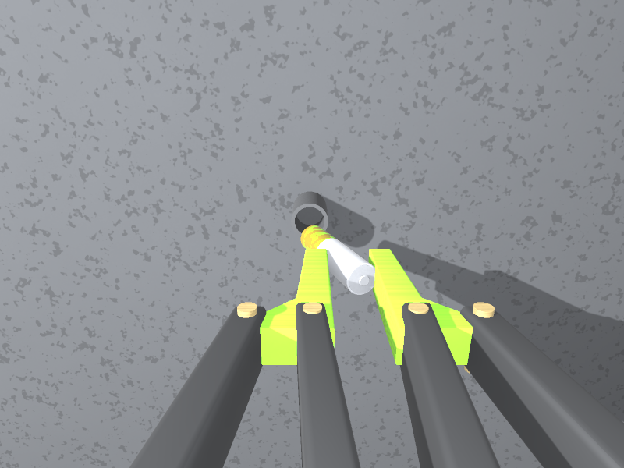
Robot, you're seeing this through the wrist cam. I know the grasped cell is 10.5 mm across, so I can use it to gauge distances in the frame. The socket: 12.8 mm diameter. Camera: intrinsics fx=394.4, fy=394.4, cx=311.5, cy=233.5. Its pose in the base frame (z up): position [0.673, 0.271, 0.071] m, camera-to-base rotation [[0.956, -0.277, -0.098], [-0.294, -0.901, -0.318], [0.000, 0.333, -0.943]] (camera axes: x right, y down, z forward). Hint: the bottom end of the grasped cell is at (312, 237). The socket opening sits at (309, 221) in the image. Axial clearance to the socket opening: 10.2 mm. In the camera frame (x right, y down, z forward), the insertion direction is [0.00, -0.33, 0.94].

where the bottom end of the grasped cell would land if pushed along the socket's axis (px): (312, 229)

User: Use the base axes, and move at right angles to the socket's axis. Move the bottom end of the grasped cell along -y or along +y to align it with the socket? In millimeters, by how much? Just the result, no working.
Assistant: +y, 3.7 mm

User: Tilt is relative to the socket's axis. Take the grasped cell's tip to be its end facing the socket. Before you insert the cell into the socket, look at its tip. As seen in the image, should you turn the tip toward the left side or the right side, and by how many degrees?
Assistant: The right side, 20 degrees

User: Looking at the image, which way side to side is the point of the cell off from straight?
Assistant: Left
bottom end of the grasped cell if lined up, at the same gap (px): (309, 229)

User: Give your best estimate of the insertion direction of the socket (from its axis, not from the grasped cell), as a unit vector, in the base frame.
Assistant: [0.00, 0.00, -1.00]

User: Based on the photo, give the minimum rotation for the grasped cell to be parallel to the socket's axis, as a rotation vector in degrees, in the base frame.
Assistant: [-4, -20, 0]

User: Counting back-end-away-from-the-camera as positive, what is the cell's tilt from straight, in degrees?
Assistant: -2 degrees

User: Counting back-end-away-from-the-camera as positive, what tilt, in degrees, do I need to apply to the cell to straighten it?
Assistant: 2 degrees

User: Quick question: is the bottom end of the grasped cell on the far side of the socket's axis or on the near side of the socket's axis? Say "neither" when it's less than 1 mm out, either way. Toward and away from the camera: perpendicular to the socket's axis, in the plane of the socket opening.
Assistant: far side

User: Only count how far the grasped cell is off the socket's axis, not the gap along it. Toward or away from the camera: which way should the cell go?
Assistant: Toward the camera

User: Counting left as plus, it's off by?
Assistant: -1.3 mm
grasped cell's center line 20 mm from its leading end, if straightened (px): (312, 256)
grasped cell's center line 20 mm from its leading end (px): (332, 253)
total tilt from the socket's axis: 20°
